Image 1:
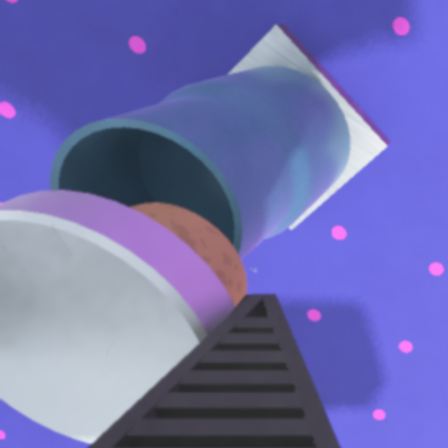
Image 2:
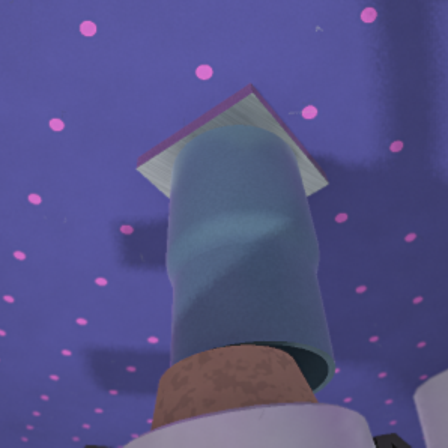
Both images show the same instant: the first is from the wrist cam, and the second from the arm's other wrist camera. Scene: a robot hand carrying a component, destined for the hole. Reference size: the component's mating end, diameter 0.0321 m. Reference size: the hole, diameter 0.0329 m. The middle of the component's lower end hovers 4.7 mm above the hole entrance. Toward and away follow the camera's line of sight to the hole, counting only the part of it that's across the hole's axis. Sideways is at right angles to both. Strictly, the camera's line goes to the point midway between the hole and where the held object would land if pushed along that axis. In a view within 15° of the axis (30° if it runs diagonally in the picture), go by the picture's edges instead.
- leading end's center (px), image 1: (178, 268)
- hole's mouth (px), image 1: (148, 212)
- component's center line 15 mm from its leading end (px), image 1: (123, 309)
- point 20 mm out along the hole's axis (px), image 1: (74, 254)
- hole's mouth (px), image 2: (253, 381)
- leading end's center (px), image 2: (228, 382)
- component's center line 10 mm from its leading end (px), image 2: (236, 426)
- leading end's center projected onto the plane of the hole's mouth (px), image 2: (227, 362)
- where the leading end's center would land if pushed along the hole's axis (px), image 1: (191, 258)
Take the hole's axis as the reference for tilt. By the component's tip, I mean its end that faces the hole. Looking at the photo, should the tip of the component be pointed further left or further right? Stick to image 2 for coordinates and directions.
It should be pointed further right.
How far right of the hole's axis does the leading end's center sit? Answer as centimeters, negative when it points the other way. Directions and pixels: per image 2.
-0.50
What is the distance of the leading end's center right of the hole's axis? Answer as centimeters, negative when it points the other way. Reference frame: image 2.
-0.50
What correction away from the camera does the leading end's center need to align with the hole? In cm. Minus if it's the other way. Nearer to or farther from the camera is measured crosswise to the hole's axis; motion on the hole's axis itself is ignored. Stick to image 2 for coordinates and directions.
1.02
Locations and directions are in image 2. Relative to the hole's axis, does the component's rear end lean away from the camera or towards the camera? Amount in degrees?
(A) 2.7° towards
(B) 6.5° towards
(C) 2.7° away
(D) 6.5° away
A
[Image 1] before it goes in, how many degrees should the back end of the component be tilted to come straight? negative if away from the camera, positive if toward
+6.6°
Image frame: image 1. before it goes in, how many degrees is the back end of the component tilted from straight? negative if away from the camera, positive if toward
-6.6°
